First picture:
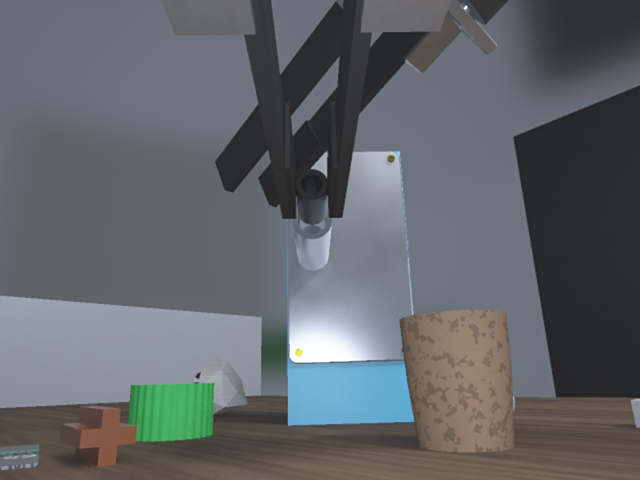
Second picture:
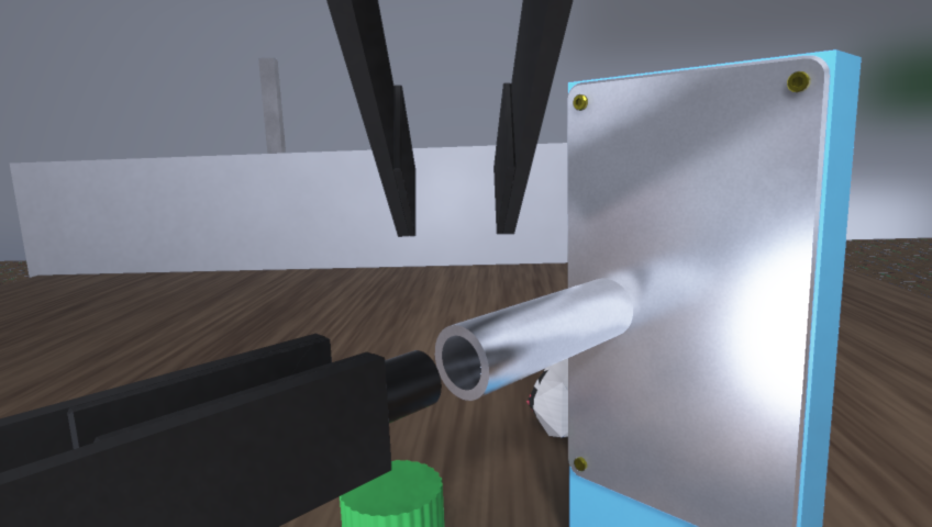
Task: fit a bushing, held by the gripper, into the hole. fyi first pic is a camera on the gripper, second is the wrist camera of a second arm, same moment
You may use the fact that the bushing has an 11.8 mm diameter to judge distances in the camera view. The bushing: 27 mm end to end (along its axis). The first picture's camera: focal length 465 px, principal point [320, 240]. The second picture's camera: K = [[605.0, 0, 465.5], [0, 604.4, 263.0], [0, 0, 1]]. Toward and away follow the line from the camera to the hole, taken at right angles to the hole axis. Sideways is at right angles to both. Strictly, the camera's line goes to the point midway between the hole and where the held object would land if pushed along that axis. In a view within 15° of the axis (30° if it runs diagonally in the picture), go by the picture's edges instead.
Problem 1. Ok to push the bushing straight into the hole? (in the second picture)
Yes. It's lined up and straight, so guide it straight in.
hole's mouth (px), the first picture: [312, 220]
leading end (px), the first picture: [312, 211]
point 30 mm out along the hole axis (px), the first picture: [311, 193]
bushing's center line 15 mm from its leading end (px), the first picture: [312, 197]
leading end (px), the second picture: [422, 377]
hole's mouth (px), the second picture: [460, 362]
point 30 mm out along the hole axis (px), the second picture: [346, 406]
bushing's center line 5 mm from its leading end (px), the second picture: [403, 385]
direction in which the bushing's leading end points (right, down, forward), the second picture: [0.71, -0.16, 0.69]
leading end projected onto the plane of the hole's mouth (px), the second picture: [461, 363]
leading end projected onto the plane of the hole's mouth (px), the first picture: [312, 220]
